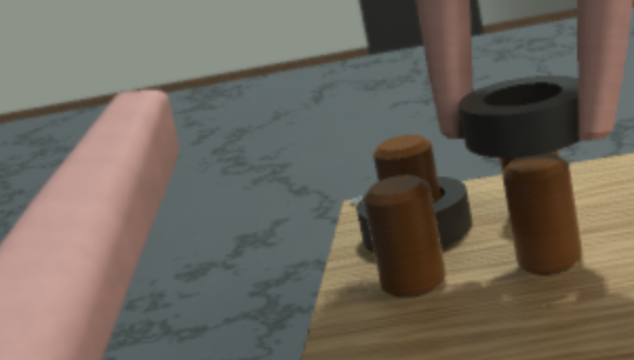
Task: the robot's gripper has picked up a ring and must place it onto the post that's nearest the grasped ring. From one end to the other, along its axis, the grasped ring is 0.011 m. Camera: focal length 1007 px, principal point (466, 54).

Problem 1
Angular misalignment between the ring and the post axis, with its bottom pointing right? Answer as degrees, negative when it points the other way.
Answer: 0
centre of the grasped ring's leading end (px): (529, 135)
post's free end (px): (534, 161)
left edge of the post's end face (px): (508, 165)
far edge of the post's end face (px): (533, 153)
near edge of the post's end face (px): (535, 170)
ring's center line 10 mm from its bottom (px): (523, 96)
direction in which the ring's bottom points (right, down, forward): [0.16, 0.96, 0.22]
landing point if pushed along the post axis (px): (533, 161)
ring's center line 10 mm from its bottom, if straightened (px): (523, 96)
